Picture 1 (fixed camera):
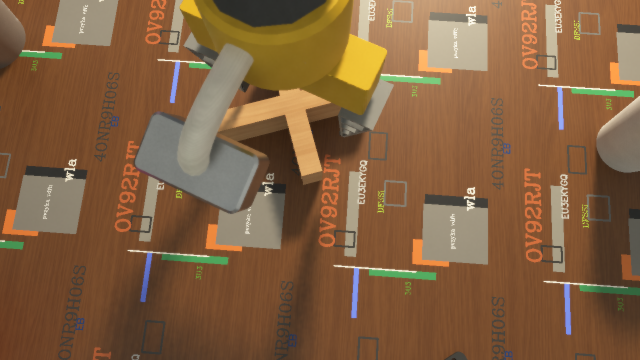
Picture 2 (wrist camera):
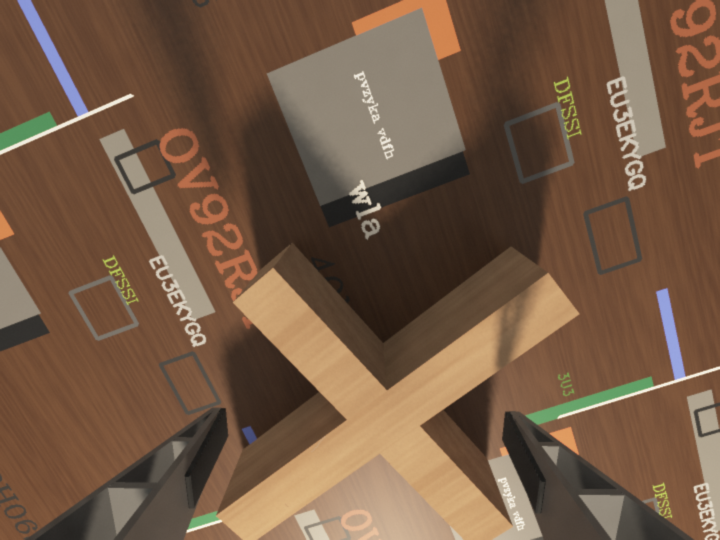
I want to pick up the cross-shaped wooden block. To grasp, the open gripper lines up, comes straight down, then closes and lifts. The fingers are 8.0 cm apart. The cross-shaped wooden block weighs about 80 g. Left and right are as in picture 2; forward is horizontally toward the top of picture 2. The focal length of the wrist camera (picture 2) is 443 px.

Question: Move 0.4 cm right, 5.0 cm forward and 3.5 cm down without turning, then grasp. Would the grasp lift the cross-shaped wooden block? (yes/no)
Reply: no

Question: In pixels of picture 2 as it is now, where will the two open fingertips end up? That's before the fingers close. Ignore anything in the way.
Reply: [258, 229] and [497, 230]

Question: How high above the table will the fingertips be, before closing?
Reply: 1.0 cm

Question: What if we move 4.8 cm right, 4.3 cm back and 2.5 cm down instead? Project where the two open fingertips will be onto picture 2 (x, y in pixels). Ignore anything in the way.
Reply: [387, 482] and [605, 485]

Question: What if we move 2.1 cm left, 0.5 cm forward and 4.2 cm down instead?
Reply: [206, 343] and [416, 346]

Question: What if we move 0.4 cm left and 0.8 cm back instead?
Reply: [216, 443] and [487, 447]

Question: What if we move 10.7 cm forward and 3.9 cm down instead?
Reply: [237, 45] and [496, 45]

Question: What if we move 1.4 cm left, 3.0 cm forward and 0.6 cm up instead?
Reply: [157, 335] and [466, 338]

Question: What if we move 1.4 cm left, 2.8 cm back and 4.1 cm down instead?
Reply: [228, 420] and [430, 423]

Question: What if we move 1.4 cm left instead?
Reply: [180, 421] and [454, 424]
